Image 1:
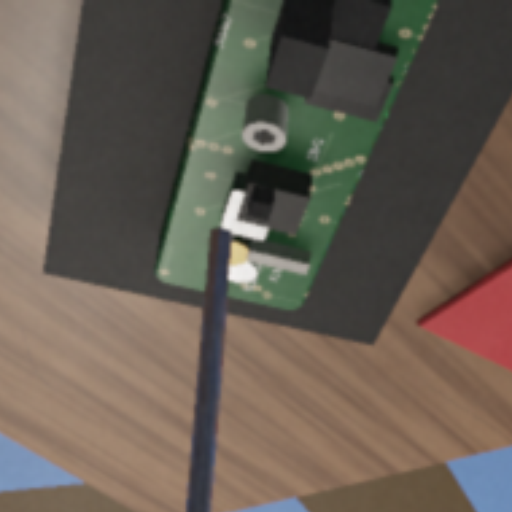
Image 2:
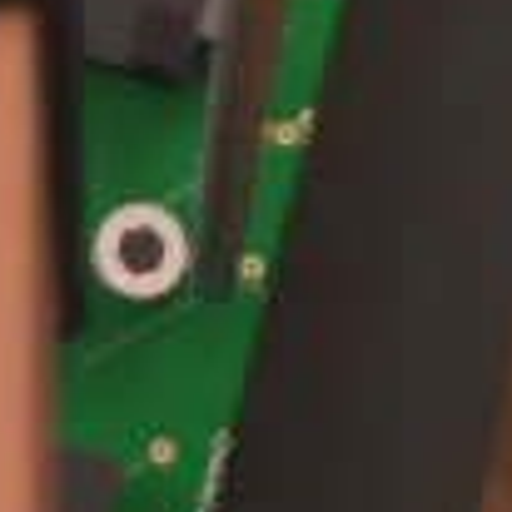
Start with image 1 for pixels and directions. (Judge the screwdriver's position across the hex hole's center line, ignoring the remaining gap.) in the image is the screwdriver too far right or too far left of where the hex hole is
too far left

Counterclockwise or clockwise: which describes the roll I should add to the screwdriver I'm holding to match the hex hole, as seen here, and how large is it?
Clockwise, 18°.

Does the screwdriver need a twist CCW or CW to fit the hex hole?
It needs an 18° twist CW.

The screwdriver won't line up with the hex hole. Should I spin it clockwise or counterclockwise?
Spin it 18° clockwise.

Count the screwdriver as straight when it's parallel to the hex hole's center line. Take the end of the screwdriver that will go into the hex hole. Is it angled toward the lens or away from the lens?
Toward the lens

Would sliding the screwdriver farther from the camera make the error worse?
No

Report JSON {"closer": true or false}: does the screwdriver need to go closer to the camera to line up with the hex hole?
{"closer": false}

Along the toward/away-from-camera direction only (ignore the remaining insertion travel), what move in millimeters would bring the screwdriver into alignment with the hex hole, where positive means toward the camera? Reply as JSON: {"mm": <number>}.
{"mm": -3.1}

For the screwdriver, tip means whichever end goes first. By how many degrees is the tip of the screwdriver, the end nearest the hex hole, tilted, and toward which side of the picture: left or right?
2° to the left

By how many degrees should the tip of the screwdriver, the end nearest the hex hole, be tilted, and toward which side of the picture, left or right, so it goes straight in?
2° to the right

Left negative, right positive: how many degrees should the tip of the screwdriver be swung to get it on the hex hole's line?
2°
